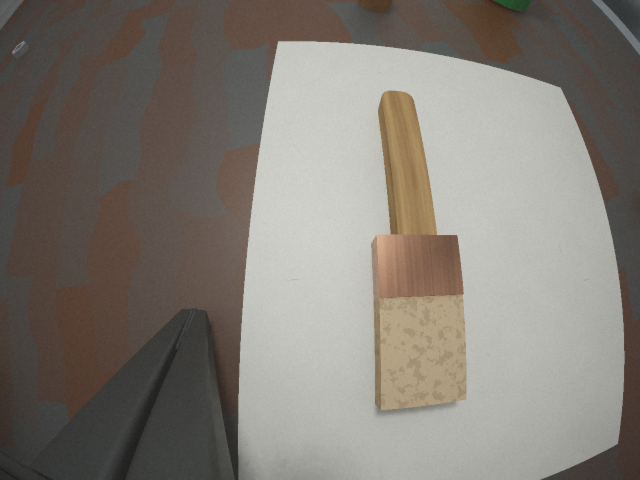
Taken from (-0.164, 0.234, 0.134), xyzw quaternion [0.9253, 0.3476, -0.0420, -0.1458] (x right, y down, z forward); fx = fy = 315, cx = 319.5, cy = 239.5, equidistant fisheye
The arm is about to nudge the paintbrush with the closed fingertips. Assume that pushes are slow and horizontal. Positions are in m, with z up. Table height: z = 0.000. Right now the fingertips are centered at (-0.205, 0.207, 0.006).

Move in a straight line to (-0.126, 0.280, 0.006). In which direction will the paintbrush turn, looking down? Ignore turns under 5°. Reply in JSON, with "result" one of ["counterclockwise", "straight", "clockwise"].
{"result": "counterclockwise"}

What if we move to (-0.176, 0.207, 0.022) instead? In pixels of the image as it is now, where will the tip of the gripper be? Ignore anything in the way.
(236, 368)

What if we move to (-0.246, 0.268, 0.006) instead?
(231, 163)

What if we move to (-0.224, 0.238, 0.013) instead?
(212, 229)

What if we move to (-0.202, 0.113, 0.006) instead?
(91, 449)
